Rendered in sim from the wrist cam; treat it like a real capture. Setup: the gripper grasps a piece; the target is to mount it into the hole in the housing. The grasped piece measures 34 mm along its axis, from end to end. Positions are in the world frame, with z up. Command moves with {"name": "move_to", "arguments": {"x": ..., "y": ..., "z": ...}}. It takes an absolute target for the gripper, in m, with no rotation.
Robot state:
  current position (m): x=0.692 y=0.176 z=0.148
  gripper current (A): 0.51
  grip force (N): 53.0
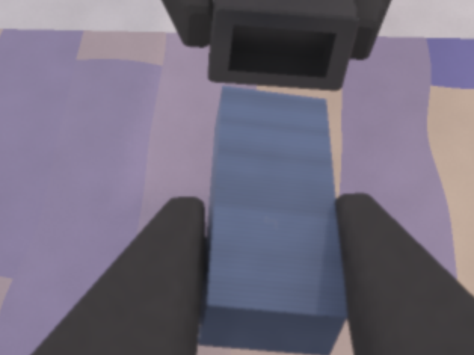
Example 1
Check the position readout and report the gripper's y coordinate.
0.176
